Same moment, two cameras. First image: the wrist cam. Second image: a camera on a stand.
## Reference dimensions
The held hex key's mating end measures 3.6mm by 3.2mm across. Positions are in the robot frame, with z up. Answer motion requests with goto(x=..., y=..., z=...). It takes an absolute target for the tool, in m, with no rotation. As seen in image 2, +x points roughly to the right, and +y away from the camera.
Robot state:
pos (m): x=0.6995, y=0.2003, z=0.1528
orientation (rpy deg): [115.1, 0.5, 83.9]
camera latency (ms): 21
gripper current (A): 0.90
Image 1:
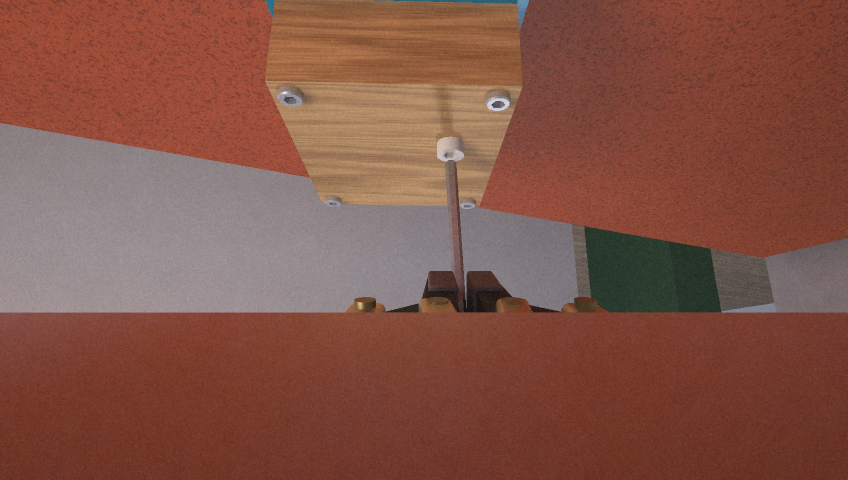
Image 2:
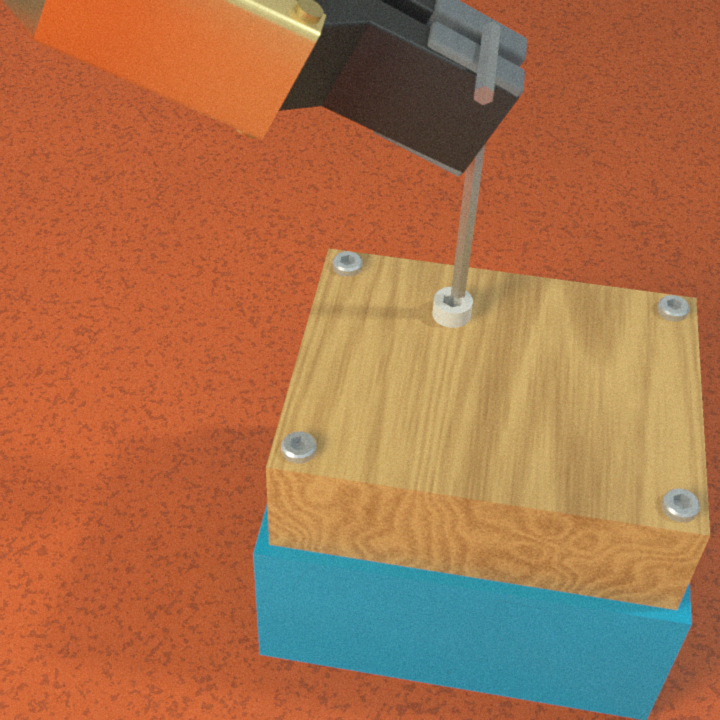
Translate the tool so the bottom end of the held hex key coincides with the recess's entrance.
goto(x=0.6987, y=0.2003, z=0.1510)
